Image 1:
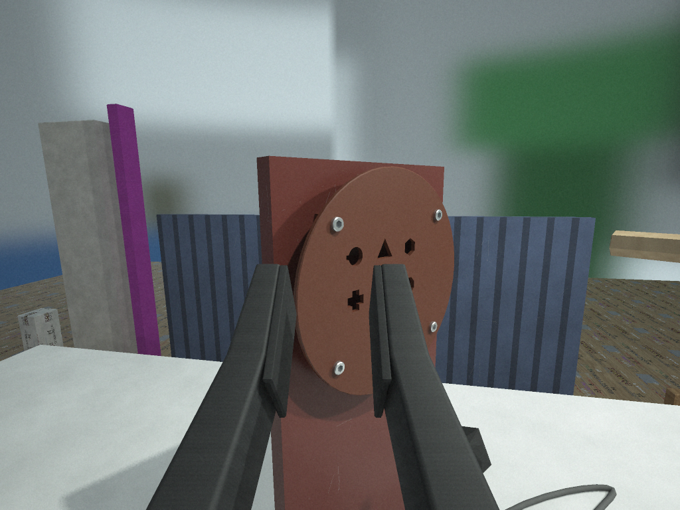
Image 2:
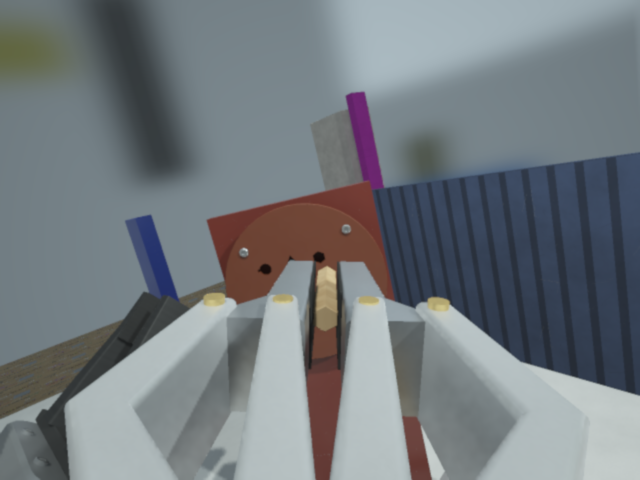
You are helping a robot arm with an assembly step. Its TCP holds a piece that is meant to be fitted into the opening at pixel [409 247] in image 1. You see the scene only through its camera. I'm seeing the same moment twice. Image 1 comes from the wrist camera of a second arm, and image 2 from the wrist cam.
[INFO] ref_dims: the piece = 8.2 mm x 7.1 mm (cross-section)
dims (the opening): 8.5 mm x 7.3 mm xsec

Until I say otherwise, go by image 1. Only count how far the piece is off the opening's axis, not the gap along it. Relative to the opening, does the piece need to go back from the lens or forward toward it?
Forward toward the lens, 6 mm.
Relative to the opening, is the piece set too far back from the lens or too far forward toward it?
Too far back from the lens, 6 mm.
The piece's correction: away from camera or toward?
Toward the camera.
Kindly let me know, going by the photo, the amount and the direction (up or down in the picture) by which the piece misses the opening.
Up, 10 mm
